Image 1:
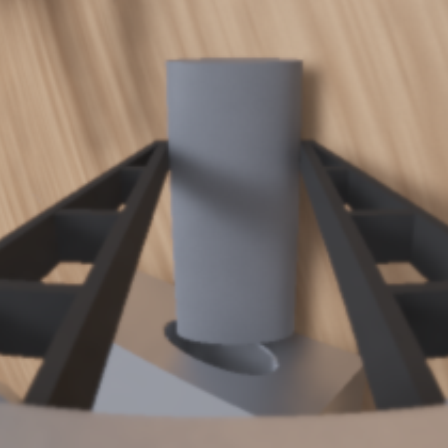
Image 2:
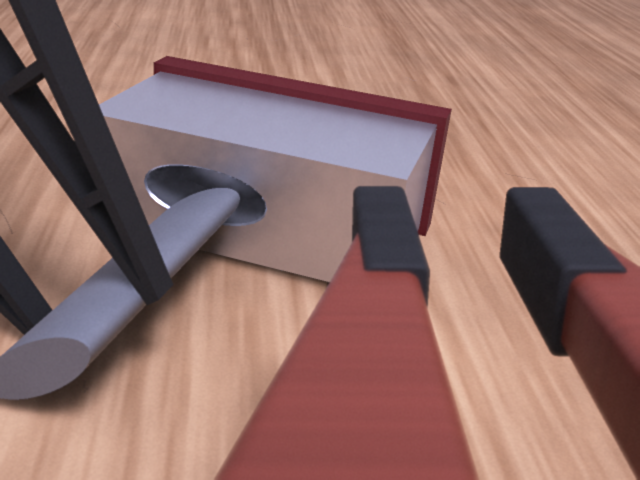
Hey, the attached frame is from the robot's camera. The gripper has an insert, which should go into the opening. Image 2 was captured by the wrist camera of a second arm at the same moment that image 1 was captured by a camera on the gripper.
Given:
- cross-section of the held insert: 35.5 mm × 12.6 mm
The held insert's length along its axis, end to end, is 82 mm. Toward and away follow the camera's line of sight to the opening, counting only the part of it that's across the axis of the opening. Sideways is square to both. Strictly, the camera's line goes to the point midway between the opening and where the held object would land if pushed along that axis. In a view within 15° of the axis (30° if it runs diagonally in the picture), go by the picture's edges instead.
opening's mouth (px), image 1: [217, 345]
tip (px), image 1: [235, 332]
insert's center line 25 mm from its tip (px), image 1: [235, 260]
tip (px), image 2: [195, 215]
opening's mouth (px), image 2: [204, 195]
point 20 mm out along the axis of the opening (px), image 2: [174, 222]
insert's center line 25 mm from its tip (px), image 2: [156, 252]
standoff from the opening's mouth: 2.1 mm
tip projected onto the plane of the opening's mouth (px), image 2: [198, 212]
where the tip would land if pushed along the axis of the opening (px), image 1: [235, 338]
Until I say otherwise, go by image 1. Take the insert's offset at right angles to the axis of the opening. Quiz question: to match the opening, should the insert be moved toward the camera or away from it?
Toward it
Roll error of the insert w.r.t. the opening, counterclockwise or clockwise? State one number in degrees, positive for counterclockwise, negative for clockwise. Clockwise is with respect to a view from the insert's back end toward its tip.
37.2
